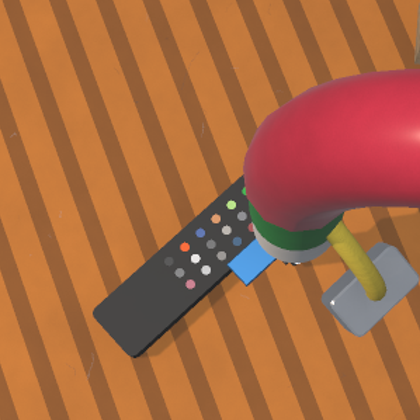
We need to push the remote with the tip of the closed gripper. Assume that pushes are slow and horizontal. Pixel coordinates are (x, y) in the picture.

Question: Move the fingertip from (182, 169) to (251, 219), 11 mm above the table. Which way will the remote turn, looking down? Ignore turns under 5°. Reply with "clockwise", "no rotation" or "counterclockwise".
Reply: clockwise

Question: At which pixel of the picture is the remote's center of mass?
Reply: (200, 257)

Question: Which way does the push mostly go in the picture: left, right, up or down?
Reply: right
